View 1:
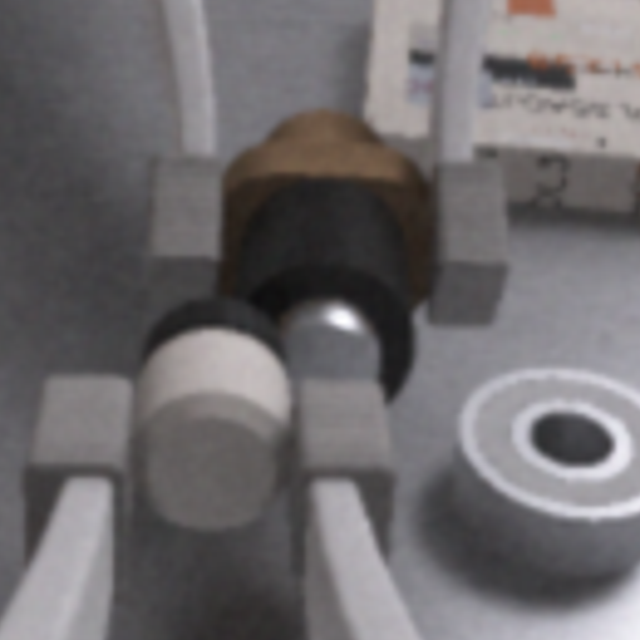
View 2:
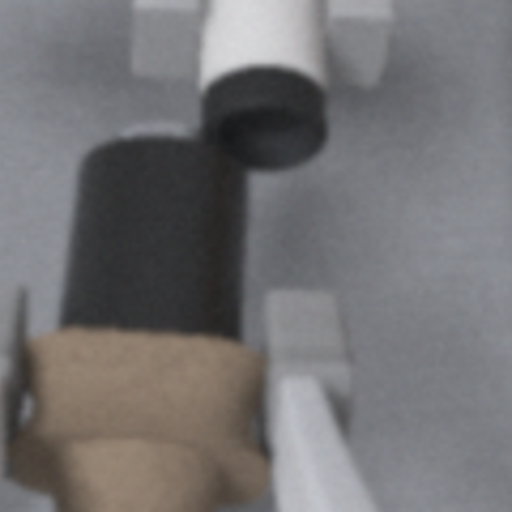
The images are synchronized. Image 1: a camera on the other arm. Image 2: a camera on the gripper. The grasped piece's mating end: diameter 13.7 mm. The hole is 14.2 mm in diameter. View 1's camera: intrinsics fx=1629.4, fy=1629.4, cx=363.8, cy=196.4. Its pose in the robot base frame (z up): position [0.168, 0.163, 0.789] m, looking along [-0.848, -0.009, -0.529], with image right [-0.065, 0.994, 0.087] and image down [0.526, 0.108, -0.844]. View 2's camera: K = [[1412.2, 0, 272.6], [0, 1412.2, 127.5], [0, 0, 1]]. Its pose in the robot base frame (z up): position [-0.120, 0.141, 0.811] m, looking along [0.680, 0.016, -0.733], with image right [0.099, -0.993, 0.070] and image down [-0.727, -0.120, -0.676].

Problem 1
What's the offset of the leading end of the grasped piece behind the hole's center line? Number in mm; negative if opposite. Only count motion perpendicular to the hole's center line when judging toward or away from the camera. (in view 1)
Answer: 2.2

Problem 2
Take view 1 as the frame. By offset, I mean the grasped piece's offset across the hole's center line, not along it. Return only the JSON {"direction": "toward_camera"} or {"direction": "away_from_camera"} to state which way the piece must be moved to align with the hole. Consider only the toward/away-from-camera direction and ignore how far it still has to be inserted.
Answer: {"direction": "toward_camera"}

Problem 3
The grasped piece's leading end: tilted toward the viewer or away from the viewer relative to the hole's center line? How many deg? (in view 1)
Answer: toward, 1°

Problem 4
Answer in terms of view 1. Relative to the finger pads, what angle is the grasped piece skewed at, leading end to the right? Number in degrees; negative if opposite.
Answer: -3

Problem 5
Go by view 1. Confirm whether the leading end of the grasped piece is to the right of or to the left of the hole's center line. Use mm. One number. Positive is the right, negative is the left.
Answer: 13.2

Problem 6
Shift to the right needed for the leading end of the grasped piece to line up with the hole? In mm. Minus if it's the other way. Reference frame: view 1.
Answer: -13.2

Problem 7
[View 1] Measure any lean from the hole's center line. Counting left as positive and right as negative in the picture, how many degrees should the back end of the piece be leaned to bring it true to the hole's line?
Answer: 3°

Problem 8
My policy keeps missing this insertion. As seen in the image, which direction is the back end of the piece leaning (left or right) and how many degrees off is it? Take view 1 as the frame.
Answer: Right, 3 degrees
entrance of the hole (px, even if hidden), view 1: [213, 360]
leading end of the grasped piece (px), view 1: [322, 368]
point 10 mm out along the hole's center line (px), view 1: [214, 321]
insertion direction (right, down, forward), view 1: [0.07, 0.41, -0.91]
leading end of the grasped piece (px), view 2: [167, 146]
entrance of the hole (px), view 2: [264, 140]
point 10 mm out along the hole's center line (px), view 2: [265, 201]
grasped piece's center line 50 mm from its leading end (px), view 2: [134, 501]
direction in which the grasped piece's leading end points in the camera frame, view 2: [0.04, -0.84, 0.55]
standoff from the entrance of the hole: 0.8 mm
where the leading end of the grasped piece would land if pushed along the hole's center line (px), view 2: [167, 141]
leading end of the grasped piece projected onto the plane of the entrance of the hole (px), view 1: [323, 372]
